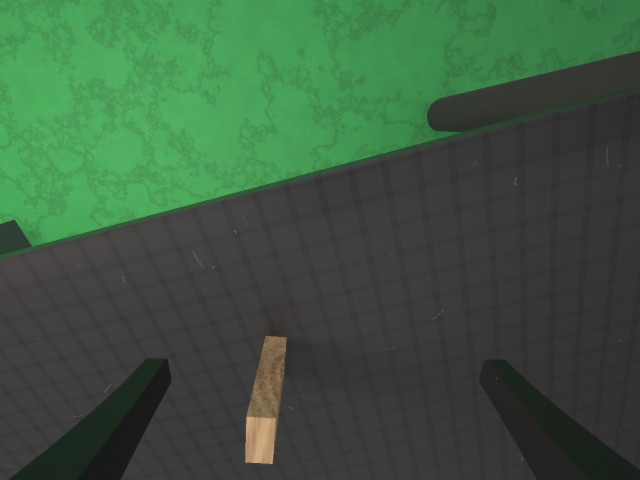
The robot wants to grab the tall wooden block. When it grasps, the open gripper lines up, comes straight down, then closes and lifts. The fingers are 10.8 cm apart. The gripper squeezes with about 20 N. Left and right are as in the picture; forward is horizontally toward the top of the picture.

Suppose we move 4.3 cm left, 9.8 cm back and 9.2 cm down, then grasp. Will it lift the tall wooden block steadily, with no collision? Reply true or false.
false
